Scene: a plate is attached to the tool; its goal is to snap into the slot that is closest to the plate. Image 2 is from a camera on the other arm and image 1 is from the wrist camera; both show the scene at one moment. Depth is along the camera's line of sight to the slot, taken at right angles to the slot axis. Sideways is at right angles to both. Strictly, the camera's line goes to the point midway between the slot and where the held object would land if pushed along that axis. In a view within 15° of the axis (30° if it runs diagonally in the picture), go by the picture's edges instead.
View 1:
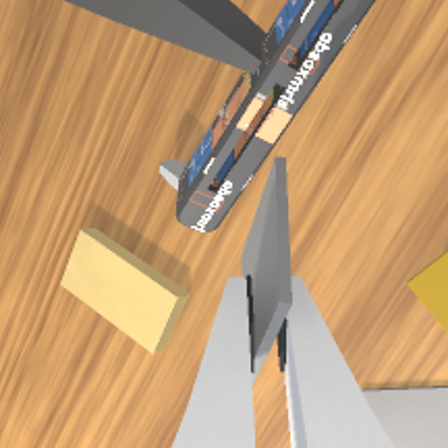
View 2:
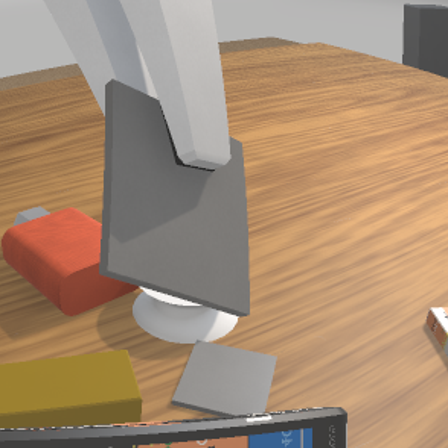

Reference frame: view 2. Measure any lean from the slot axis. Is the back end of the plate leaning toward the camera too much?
No
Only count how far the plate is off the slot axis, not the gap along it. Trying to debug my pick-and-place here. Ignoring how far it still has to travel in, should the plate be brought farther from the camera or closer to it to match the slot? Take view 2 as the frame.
Closer
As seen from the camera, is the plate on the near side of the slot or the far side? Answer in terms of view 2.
far
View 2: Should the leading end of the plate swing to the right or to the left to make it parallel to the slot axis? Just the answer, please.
right
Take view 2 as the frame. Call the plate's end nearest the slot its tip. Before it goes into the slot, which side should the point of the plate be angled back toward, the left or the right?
It should be angled back toward the right.
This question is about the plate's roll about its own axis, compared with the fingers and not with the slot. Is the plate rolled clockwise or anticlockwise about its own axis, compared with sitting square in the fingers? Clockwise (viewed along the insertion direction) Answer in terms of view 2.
clockwise
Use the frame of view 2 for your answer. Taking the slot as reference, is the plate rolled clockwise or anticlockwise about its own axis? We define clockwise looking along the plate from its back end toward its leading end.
anticlockwise
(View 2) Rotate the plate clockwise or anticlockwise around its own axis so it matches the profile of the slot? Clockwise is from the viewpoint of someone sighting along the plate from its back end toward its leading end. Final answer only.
clockwise
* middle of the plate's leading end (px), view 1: (261, 209)
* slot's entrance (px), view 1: (244, 141)
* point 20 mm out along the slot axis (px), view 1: (245, 180)
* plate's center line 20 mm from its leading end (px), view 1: (262, 266)
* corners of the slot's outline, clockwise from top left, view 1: (276, 82), (286, 88), (216, 193), (207, 189)
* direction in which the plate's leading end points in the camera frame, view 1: [0.03, -0.80, 0.60]
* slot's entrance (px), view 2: (190, 421)
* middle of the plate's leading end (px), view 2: (181, 296)
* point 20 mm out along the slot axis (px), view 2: (186, 319)
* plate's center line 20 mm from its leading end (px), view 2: (182, 210)
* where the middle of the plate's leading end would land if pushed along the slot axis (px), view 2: (187, 419)
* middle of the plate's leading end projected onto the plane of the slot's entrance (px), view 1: (259, 157)
